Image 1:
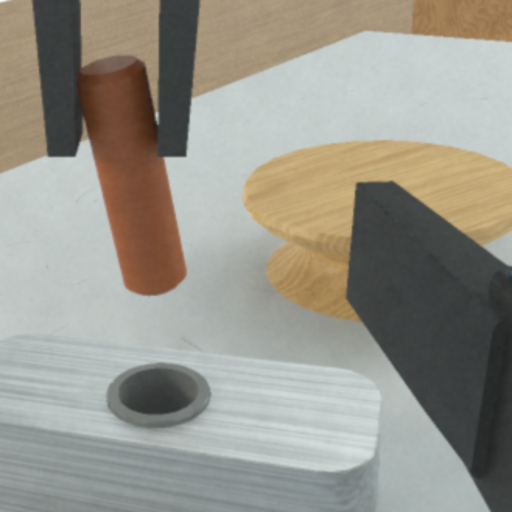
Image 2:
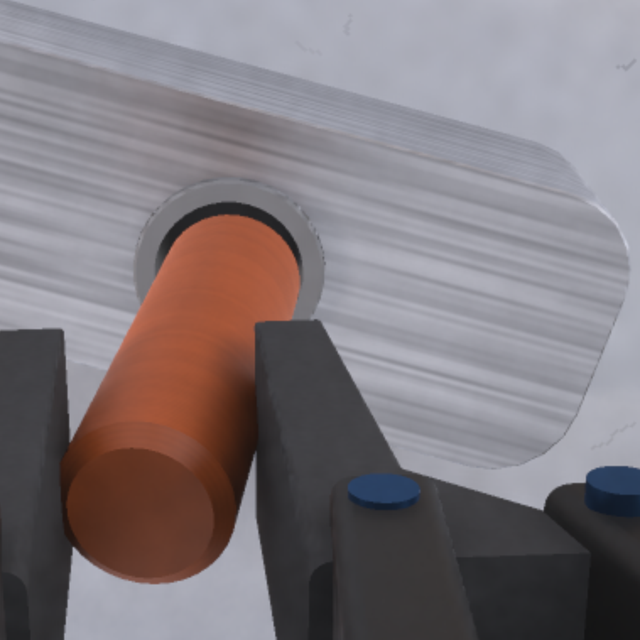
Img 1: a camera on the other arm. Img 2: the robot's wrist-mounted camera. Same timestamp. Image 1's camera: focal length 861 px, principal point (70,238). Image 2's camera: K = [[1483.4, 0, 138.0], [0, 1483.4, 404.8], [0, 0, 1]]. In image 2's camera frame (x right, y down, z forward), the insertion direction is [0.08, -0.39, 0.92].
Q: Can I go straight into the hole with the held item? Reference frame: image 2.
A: Not yet. Swing the held item's back end 7 deg right and 3 deg towards the camera, pivoting on its tip. Shift the held item 8.5 mm away from the camera. Then guide it straight in.
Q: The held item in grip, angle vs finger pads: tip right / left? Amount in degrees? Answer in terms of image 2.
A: 11 deg right
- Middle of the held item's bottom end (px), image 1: (156,282)
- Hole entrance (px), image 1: (157,390)
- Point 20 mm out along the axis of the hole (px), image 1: (152,321)
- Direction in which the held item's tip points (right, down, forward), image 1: [0.23, 0.87, 0.43]
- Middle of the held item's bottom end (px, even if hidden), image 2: (233,274)
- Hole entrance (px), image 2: (228,274)
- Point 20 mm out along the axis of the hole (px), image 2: (224,325)
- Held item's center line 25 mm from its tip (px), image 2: (199,362)
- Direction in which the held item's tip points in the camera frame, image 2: [0.20, -0.44, 0.88]
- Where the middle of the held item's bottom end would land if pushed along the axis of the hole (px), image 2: (237,213)
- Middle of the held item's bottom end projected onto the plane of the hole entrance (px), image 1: (163,371)
